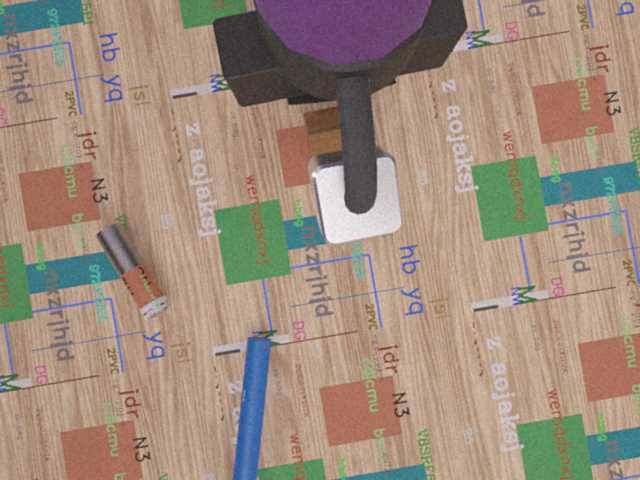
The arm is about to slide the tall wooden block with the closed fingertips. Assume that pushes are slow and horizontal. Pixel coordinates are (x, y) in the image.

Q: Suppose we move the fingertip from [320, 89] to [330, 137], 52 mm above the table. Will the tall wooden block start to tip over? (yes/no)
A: yes
